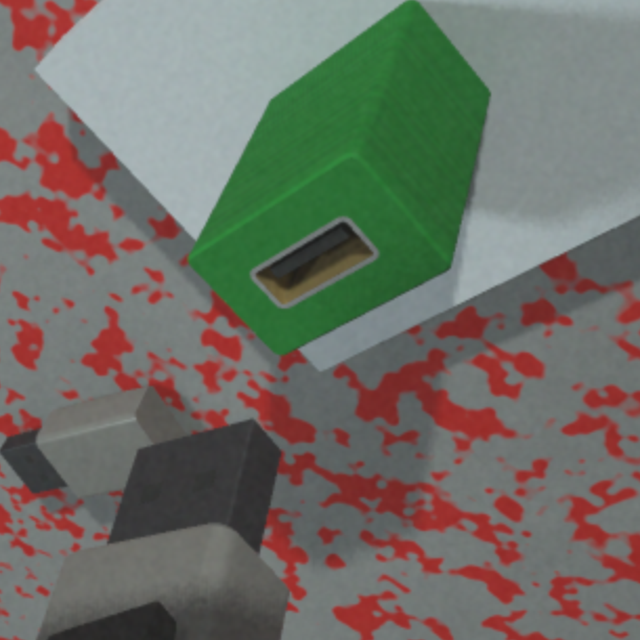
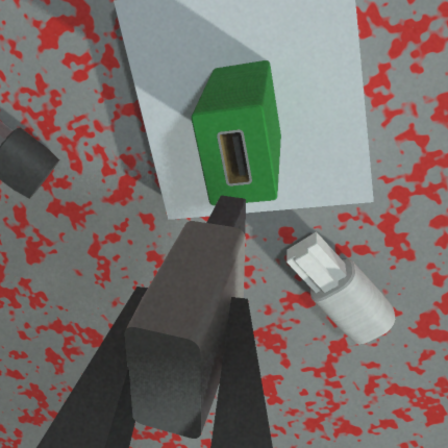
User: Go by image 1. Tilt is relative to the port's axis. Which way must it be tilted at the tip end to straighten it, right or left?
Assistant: right
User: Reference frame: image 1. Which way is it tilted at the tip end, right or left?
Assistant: left
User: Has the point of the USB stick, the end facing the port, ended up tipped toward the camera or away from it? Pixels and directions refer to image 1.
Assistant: Toward the camera
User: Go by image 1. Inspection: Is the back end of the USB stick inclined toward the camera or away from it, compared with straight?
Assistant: The back end is inclined 5° away from the camera.
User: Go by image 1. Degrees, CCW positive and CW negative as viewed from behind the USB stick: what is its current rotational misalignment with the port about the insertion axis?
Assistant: -11°
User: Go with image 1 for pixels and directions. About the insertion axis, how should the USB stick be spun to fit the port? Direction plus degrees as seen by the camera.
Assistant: CCW 11°
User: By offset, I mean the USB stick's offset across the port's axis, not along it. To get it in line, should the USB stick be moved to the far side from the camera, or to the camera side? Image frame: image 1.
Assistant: To the far side from the camera, 1 mm.
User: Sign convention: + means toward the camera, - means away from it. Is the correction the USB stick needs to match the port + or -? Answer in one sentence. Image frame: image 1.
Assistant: The correction is -.
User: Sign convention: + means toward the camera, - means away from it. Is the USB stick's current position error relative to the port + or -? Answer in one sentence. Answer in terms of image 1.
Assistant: The error is +.
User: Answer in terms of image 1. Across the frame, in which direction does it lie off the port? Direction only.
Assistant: left
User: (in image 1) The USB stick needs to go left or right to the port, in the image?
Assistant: Right
